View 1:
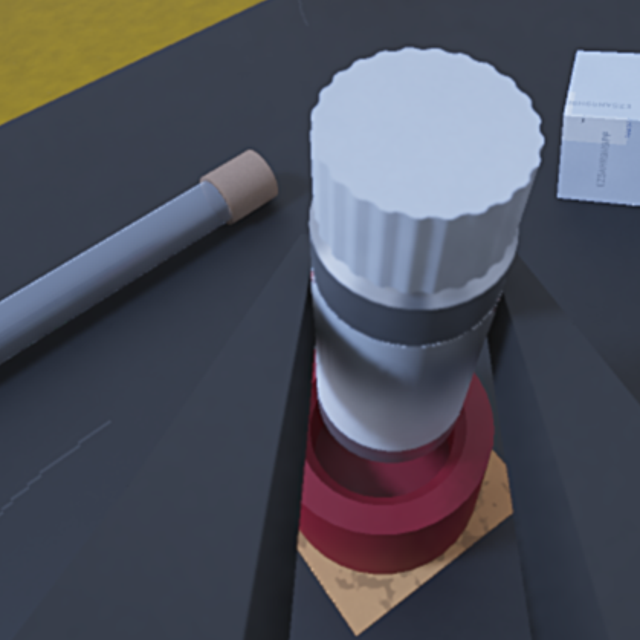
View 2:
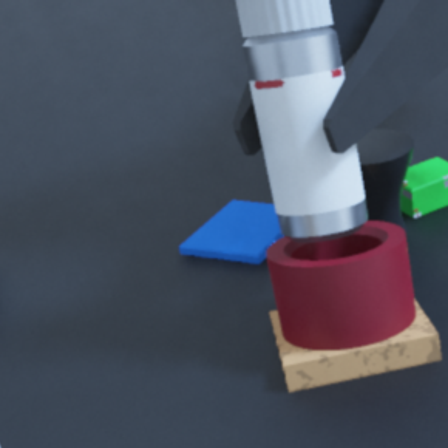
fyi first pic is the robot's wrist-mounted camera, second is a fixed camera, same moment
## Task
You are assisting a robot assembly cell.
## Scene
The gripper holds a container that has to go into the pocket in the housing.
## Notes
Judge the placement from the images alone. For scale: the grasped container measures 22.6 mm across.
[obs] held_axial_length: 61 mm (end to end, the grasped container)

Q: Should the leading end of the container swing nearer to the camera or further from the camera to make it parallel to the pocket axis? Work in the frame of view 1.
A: nearer

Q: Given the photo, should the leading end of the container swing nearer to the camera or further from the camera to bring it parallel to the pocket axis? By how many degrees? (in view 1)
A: nearer, 2.9 degrees

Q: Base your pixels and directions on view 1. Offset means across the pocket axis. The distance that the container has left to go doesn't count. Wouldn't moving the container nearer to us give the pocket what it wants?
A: Yes

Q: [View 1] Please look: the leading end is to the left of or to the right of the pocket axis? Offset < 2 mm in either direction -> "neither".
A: neither

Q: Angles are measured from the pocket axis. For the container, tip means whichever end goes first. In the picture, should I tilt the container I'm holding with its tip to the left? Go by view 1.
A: No

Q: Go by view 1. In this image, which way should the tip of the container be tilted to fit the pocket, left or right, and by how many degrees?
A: Right, 2.7 degrees
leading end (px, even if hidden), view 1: [389, 399]
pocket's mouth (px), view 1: [382, 422]
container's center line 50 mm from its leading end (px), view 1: [416, 204]
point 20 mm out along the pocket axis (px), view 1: [382, 361]
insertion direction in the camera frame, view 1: [0.00, 0.58, 0.81]
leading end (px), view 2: [325, 232]
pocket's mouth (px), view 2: [335, 242]
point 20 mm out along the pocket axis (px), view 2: [323, 166]
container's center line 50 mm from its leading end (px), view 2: [287, 28]
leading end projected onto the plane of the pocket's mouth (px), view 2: [327, 245]
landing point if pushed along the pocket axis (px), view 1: [388, 408]
